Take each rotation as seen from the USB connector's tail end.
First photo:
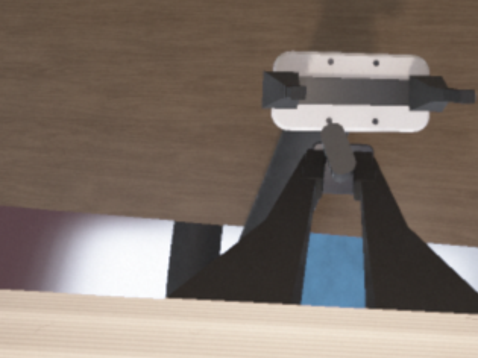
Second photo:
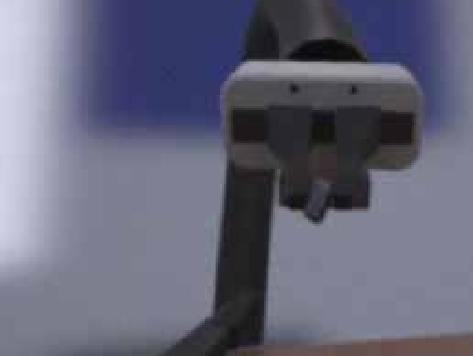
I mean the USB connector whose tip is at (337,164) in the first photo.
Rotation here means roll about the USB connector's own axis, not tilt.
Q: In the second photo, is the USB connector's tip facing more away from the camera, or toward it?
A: toward
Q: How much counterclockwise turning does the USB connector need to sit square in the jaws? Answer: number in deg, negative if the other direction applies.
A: -23
